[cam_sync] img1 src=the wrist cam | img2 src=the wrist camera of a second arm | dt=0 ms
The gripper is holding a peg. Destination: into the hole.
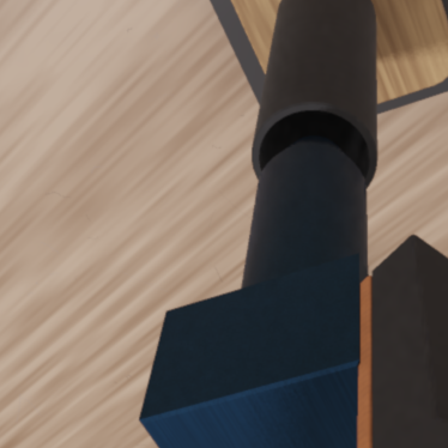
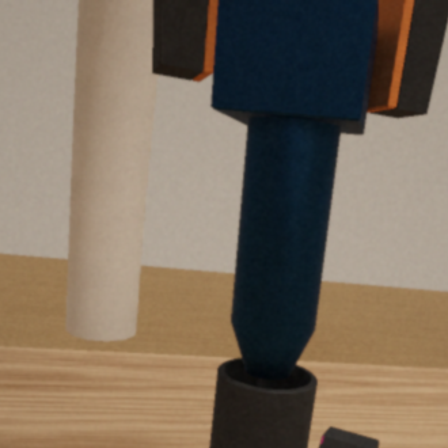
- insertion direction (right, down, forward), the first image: [0.02, -0.65, 0.76]
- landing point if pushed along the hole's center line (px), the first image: (314, 160)
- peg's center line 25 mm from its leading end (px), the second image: (277, 282)
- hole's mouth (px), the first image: (314, 160)
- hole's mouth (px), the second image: (267, 372)
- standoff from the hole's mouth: 0 mm
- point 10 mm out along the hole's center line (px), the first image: (312, 184)
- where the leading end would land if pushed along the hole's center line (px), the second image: (267, 372)
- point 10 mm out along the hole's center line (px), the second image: (272, 338)
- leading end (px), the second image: (267, 371)
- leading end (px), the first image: (314, 161)
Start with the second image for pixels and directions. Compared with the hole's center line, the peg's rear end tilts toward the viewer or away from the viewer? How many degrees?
toward, 1°
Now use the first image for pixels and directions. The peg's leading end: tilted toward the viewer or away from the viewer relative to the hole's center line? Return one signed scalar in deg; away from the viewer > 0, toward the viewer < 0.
+1
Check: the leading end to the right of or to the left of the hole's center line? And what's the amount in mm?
0 mm
